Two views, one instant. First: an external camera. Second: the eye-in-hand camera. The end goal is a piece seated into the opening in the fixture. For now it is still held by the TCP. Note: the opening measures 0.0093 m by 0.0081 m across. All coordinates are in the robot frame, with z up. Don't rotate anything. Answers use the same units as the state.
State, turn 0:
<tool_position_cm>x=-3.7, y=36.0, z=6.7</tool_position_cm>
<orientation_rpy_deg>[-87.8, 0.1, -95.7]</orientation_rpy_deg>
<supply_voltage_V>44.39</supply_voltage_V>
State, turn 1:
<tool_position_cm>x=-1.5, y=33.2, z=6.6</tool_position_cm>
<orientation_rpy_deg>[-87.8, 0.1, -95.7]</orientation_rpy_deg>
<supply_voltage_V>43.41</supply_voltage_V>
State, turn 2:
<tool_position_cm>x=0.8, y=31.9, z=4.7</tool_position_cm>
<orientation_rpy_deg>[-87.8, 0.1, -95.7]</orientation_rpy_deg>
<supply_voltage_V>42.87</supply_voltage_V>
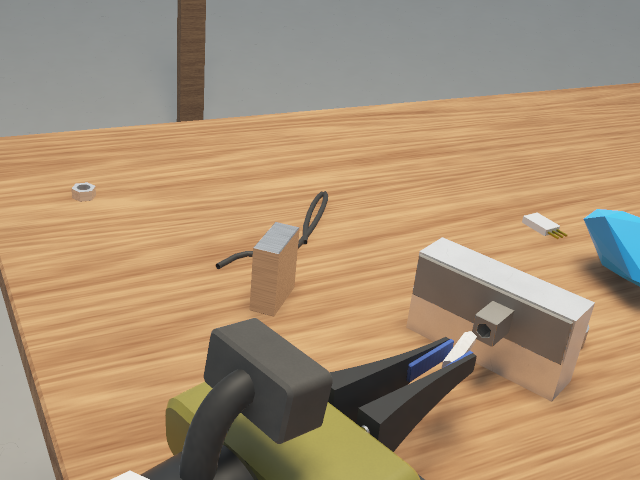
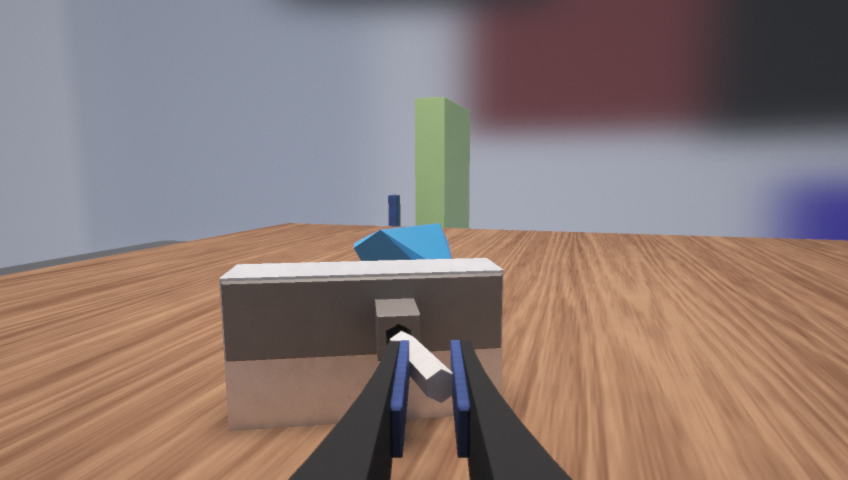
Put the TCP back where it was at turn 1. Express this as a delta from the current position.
x=-2.3, y=1.3, z=1.9
